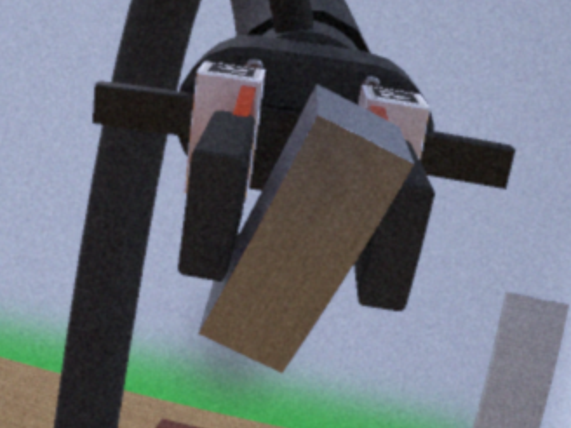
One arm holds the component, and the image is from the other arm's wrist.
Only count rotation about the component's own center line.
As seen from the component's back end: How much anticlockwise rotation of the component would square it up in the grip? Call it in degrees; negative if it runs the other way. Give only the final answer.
-18.0

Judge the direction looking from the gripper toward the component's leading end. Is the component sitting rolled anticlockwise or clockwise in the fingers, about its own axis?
Anticlockwise

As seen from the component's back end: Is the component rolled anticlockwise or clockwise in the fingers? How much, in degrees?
Anticlockwise, 18.0 degrees

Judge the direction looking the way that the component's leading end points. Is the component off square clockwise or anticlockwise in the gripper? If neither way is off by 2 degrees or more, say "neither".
Anticlockwise
